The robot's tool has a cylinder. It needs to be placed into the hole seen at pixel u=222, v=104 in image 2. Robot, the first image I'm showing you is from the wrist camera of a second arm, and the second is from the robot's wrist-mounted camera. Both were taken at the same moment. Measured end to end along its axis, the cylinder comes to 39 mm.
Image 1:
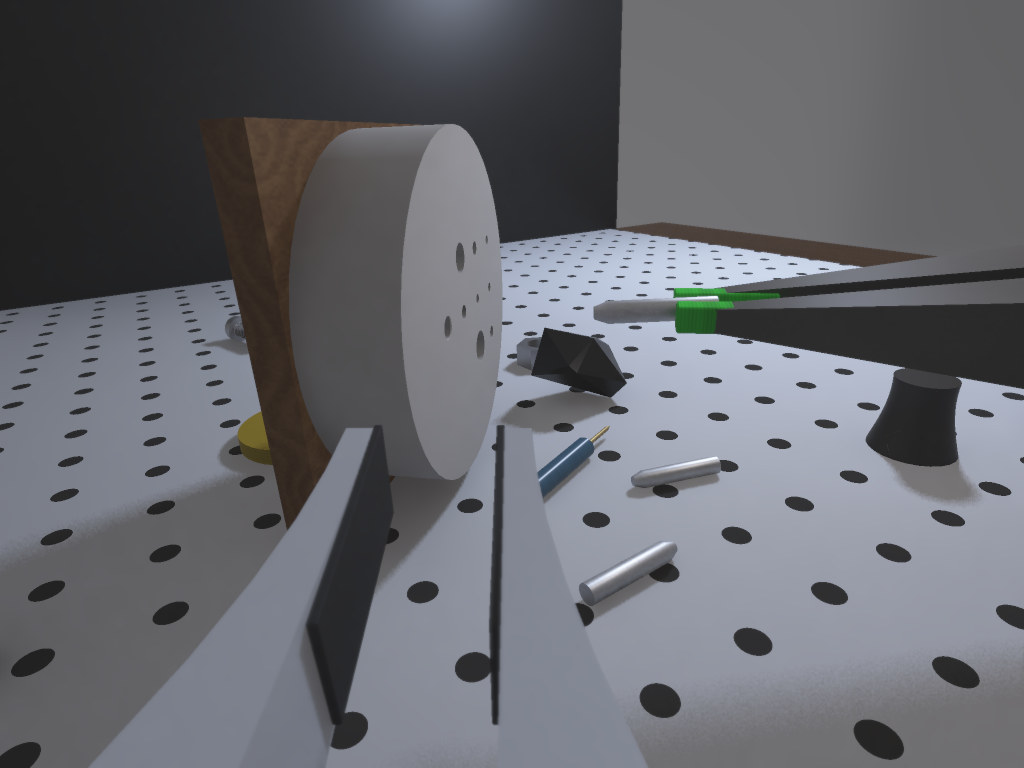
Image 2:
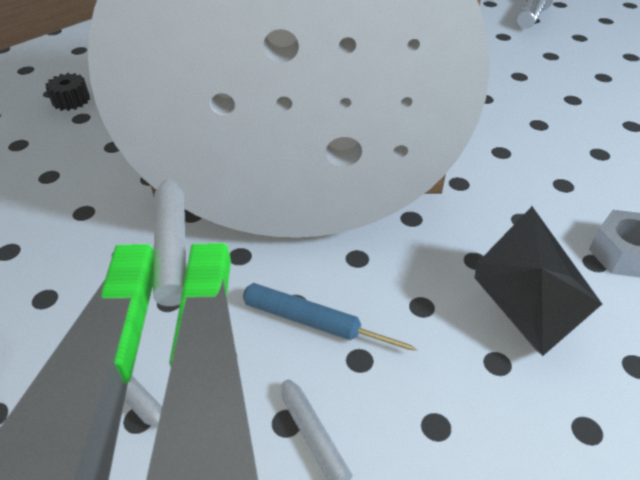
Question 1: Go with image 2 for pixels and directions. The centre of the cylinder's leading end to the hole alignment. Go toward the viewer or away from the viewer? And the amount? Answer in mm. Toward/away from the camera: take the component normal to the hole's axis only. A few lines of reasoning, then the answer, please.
Image 2: leading end at (169, 185), hole at (222, 104)
Image 1: leading end at (593, 313), hole at (448, 328)
Let g be the gap along the axis, d the offset away from image 2's camera, and s the offset to the right in image 2
s ≈ -10.5 mm
In image 2 it looks 24.0 mm out along the axis: 0.56 g + 0.83 d + 0.04 s = 24.0
In image 1 it looks 46.9 mm out along the axis: 0.95 g + 0.3 s = 46.9
Solving: g = 52.7 mm, d = -6.1 mm
Final answer: 6.1 mm away

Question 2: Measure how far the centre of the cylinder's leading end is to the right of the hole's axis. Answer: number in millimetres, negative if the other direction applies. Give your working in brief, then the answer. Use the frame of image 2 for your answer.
Leading end at (169, 185), hole at (222, 104)
Gap along the axis ≈ 52.5 mm
Pushed straight in, it lands at (194, 81)
Its miss has a component of 32.1 px to the left
Scale that way ≈ 3.04 px/mm
Offset = 32.1 / 3.04 = 10.6 mm
Final answer: -10.6

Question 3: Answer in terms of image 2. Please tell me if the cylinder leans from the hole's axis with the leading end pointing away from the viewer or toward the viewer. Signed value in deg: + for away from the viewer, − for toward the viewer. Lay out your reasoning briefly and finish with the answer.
Leading end at (169, 185)
30 mm back along its center line: (169, 265)
If it were straight, that would be at (148, 268)
The difference has a component of 5.6 px toward the viewer
At about 2.74 px/mm, that's 5.6 / 2.74 = 2.0 mm
Its rear end leans asin(2.0 / 30) = 4° that way, so its leading end points away from the viewer
Final answer: 4

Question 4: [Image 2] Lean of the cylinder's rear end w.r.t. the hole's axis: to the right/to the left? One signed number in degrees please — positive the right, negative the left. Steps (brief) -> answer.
Leading end at (169, 185)
30 mm back along its center line: (169, 265)
If it were straight, that would be at (148, 268)
The difference has a component of 20.8 px to the right
At about 4.42 px/mm, that's 20.8 / 4.42 = 4.7 mm
Its rear end leans asin(4.7 / 30) = 9° that way, so its leading end points to the left
Final answer: 9
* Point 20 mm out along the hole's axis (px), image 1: (502, 329)
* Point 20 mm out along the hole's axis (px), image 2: (216, 139)
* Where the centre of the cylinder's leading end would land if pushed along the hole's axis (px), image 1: (439, 310)
